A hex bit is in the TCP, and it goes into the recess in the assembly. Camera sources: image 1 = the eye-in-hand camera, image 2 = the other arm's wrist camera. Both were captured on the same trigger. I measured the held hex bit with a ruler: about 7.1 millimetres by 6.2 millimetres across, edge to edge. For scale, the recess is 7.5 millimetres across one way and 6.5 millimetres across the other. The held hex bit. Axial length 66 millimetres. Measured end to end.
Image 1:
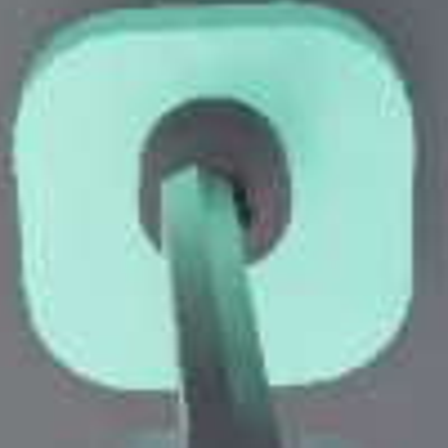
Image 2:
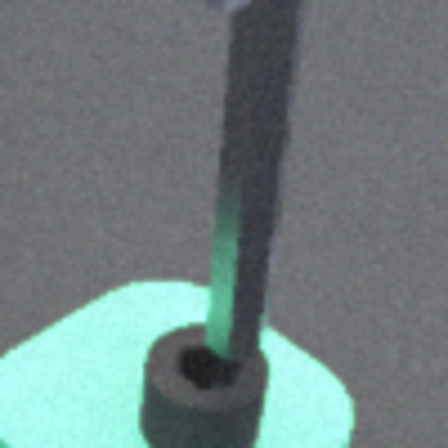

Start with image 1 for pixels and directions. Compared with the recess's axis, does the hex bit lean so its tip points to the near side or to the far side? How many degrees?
1 degree to the near side

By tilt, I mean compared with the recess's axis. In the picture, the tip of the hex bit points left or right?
left

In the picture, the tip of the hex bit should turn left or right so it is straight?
right

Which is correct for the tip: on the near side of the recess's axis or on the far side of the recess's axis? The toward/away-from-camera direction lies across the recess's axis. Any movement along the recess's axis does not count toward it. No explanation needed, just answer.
Near side

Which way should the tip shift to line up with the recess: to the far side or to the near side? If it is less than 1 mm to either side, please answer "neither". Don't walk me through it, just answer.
Far side

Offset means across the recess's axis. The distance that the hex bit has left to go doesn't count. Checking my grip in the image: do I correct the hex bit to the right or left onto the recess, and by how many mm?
Right, 1.8 mm

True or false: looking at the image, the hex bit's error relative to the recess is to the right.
False
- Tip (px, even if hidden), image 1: (194, 200)
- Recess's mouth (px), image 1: (215, 203)
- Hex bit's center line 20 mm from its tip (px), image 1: (209, 295)
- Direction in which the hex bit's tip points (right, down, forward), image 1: [-0.07, -0.41, 0.91]
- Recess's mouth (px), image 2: (207, 365)
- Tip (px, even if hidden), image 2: (235, 342)
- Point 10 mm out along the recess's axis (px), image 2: (217, 298)
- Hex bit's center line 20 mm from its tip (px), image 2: (249, 200)
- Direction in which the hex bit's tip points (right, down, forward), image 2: [0.01, 0.64, 0.77]
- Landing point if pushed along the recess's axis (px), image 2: (231, 367)
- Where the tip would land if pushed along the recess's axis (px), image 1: (194, 184)

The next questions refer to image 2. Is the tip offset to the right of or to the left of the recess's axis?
Right

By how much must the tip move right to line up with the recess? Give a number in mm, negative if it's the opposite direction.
-2.7
